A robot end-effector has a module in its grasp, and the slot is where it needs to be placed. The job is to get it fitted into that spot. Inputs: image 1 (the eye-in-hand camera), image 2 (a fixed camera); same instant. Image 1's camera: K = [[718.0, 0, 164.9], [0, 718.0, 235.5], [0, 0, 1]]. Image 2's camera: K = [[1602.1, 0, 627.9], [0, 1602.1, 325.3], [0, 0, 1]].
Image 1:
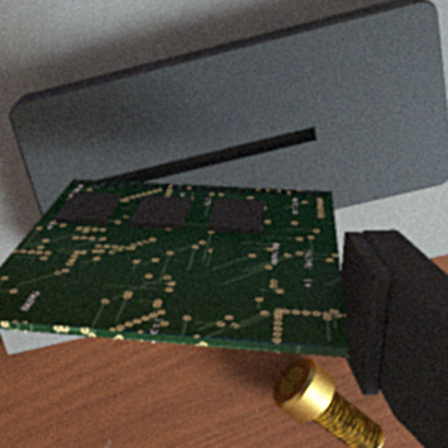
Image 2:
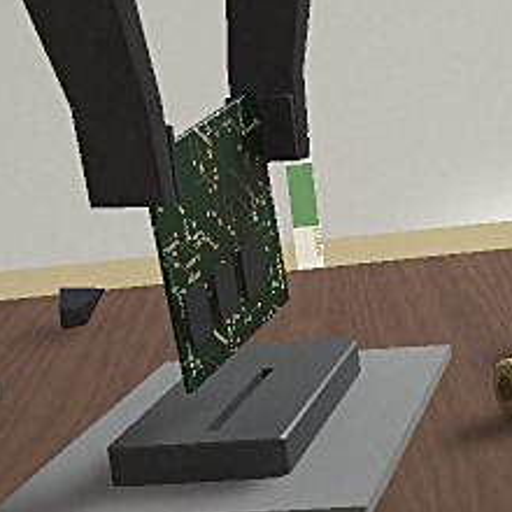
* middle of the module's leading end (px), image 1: (199,188)
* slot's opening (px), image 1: (194,163)
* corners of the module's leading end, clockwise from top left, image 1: (76,178), (328,190), (327,198), (77,186)
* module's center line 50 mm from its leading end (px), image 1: (154,309)
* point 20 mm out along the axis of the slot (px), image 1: (199,190)
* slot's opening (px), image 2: (241,397)
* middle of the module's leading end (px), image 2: (240,344)
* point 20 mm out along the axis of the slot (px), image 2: (231,319)
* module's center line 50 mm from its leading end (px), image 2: (205,152)
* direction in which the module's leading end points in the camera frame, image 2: [0.06, 0.91, 0.42]
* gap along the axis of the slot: 13.7 mm
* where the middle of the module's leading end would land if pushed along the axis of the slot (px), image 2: (247,397)
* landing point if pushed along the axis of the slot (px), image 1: (195,169)

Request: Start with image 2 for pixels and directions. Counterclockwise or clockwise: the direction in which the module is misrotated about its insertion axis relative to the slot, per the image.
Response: clockwise

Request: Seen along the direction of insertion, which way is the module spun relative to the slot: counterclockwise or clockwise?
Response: It's spun clockwise.

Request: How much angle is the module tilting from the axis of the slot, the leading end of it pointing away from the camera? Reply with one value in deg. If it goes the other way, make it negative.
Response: 11

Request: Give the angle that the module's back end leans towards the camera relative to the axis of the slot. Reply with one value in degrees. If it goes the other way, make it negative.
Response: 11

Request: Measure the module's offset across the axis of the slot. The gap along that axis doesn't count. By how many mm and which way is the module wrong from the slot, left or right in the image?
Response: 1.5 mm right

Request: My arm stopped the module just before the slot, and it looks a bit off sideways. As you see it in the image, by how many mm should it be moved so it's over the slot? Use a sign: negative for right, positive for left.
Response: +1.5 mm

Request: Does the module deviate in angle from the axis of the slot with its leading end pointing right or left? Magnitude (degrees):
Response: right, 3 degrees

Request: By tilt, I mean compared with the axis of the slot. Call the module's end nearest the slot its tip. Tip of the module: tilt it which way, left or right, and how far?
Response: 3° to the left

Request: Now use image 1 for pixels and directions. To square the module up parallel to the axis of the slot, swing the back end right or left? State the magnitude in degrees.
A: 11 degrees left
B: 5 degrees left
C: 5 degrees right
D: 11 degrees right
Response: D

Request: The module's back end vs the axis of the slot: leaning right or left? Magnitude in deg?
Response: left, 11 degrees
